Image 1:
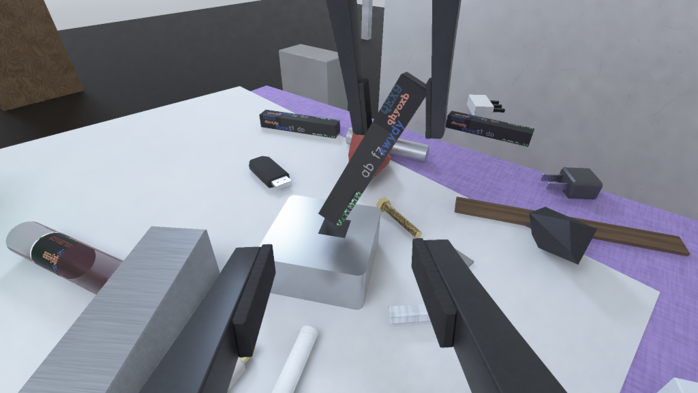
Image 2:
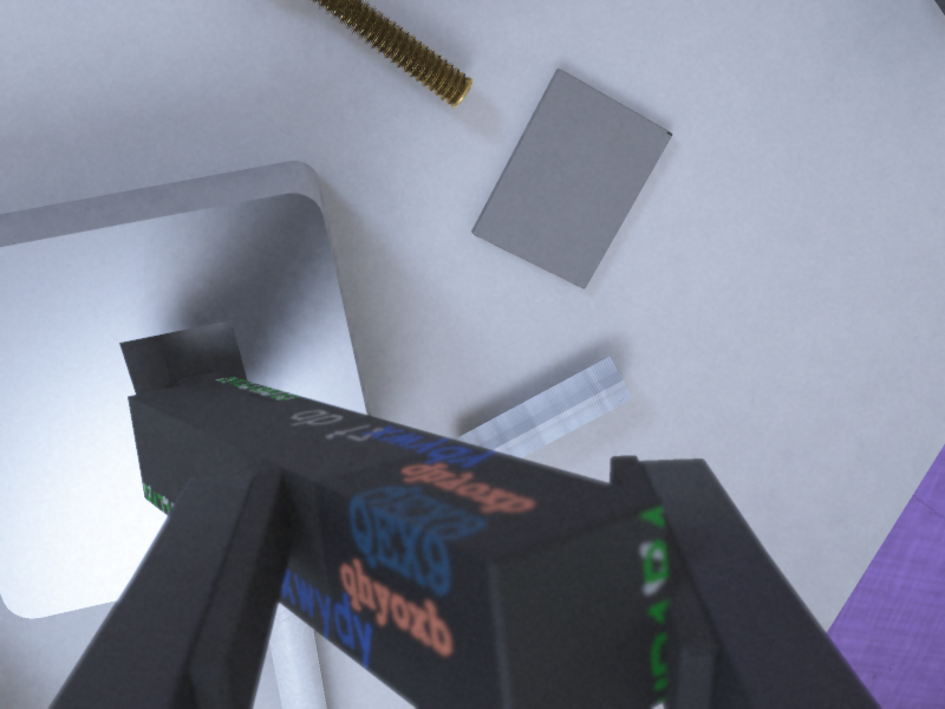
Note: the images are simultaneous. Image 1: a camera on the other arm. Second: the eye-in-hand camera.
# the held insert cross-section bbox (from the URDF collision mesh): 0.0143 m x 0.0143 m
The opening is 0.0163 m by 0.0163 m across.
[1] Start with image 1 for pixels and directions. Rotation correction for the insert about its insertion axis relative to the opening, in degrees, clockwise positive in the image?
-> -8
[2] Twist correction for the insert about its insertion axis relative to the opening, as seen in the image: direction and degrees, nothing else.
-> counterclockwise 8°
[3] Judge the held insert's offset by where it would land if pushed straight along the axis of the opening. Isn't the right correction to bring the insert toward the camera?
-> No
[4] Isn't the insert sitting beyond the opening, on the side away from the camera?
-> No
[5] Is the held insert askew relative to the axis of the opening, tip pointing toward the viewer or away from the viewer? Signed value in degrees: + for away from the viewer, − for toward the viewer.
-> -2
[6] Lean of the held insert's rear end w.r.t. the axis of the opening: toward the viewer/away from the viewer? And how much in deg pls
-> 2° away
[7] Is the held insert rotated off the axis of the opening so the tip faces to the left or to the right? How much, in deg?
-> 28° left
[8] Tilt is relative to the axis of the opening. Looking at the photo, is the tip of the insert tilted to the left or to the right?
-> To the left.
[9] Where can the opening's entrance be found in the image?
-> (334, 226)
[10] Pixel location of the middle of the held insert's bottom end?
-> (332, 215)
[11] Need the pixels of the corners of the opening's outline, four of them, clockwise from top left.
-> (325, 216), (351, 220), (344, 238), (317, 233)
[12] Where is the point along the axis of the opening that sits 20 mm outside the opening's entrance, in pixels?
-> (334, 200)
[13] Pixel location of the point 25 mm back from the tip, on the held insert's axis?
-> (353, 182)
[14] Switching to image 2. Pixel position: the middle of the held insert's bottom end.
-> (187, 435)
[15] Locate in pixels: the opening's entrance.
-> (190, 381)
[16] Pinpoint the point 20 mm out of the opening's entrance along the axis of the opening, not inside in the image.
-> (173, 439)
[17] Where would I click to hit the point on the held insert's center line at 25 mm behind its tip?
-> (251, 467)
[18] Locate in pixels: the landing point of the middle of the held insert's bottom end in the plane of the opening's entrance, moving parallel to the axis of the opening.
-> (195, 402)
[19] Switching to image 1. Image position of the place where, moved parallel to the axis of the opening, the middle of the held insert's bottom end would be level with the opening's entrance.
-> (333, 230)
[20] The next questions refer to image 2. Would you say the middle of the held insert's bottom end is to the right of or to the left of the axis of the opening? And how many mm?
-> 2 mm right
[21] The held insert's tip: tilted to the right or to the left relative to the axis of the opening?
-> Left
